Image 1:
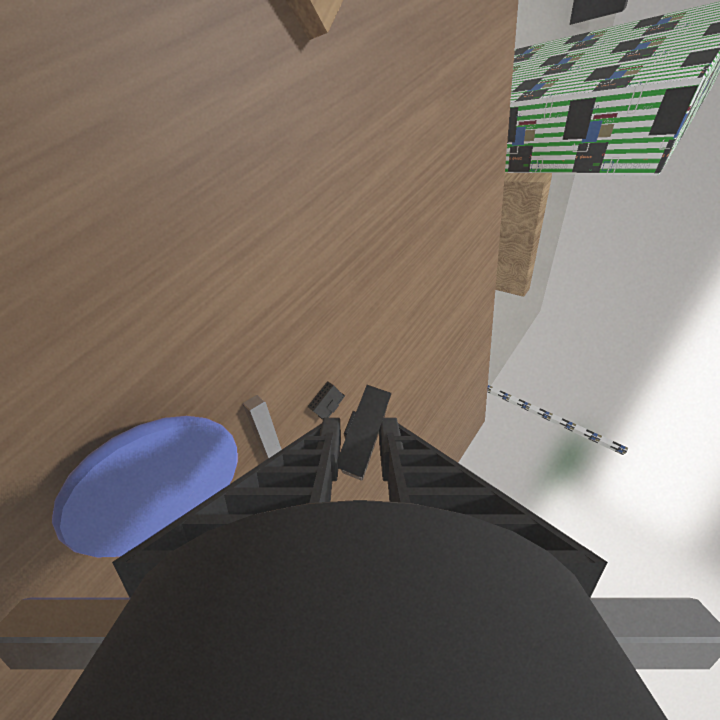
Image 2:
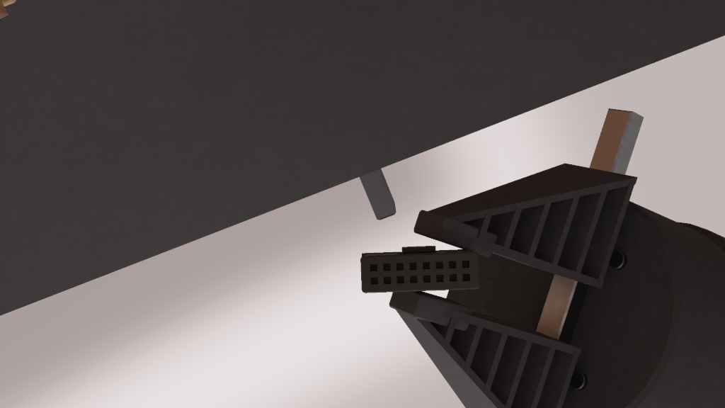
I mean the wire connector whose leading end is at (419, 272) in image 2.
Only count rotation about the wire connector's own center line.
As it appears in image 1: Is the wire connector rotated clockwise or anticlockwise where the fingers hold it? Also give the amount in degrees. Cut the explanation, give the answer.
Clockwise, 20.6°
